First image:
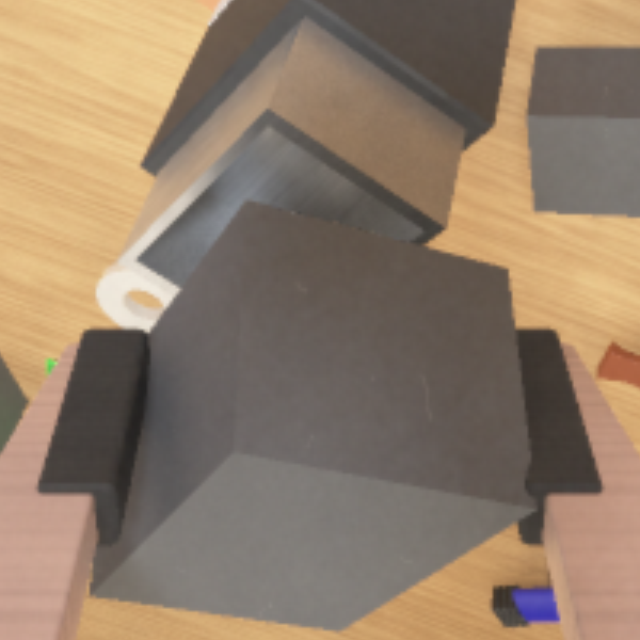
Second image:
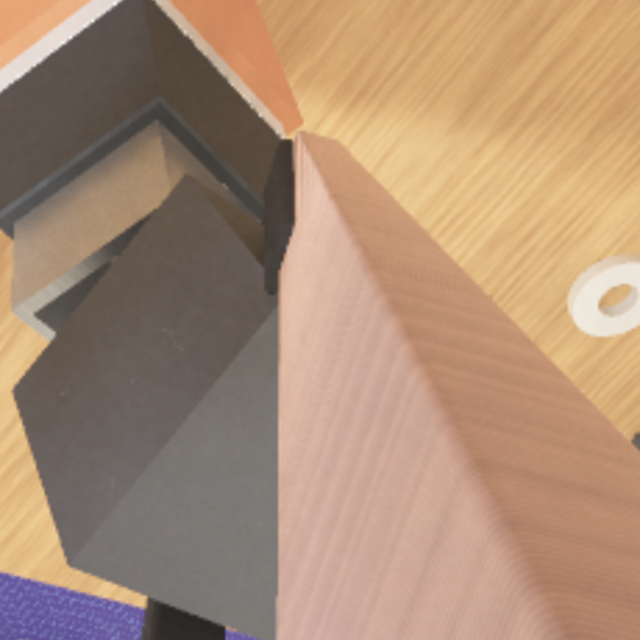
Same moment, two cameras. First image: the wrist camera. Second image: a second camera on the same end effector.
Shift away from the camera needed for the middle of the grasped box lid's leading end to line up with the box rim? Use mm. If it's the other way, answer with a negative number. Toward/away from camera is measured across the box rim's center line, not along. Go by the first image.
-2.1
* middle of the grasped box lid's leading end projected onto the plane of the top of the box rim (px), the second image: (220, 308)

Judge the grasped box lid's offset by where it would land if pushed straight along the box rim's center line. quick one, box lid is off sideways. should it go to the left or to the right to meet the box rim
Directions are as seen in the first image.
to the left
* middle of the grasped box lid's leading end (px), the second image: (229, 355)
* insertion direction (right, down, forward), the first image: [0.22, -0.62, 0.76]

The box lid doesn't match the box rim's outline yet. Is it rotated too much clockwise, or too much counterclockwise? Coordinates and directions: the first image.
It's rotated too much counterclockwise.

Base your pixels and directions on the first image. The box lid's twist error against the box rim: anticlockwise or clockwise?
The twist error is anticlockwise.
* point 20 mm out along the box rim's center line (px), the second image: (202, 460)
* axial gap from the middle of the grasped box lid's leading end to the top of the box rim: 8.4 mm
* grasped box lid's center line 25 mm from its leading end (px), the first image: (295, 536)
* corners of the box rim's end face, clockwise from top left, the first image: (267, 107), (446, 228), (274, 359), (116, 261)
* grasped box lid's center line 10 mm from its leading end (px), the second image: (262, 405)
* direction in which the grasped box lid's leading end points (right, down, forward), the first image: [0.00, -0.75, 0.66]
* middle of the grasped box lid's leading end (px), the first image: (298, 324)
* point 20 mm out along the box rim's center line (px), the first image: (226, 377)

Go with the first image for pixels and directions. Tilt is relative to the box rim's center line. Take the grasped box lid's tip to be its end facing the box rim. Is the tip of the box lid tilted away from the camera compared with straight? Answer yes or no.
no

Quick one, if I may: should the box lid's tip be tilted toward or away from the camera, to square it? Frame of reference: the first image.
Away
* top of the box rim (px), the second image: (183, 335)
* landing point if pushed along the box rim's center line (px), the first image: (314, 271)

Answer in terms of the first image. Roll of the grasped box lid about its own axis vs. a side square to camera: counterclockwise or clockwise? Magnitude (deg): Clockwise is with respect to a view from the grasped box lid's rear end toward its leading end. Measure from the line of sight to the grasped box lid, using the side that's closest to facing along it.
clockwise, 24 deg

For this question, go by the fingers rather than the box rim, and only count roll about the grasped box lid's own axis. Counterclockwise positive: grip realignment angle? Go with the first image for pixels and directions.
+25°

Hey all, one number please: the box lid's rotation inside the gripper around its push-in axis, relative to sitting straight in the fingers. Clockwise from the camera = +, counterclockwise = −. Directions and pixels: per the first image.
25°

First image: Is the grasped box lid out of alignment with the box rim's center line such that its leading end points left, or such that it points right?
left

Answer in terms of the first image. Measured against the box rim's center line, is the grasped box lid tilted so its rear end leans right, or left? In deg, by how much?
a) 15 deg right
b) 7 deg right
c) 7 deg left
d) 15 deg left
a
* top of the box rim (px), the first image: (271, 246)
